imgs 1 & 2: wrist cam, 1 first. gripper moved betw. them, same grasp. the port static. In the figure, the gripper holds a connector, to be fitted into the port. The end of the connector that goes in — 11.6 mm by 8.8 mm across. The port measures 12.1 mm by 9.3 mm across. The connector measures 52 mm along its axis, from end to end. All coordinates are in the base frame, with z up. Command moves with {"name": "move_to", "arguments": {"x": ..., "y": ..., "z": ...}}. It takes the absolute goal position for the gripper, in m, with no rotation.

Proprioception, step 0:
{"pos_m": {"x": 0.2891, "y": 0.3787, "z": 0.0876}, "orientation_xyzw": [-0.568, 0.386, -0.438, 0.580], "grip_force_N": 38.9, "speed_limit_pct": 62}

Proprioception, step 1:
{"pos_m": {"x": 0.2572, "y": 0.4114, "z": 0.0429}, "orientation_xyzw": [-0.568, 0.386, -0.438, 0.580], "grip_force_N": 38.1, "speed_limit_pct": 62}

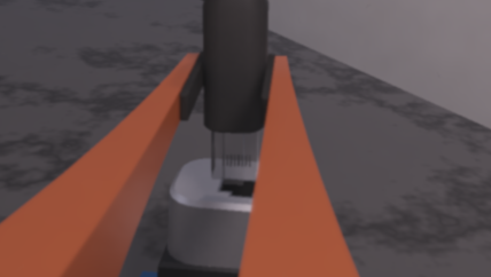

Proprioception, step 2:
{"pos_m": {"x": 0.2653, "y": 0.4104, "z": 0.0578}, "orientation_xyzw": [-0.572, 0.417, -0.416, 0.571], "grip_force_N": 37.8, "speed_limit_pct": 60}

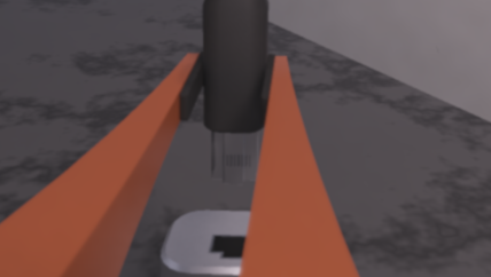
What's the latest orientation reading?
[-0.572, 0.417, -0.416, 0.571]
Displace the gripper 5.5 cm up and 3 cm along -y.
{"name": "move_to", "arguments": {"x": 0.2653, "y": 0.3804, "z": 0.1128}}
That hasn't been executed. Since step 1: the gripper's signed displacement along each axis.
{"x": 0.0081, "y": -0.0010, "z": 0.0149}
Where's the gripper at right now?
{"x": 0.2653, "y": 0.4104, "z": 0.0578}
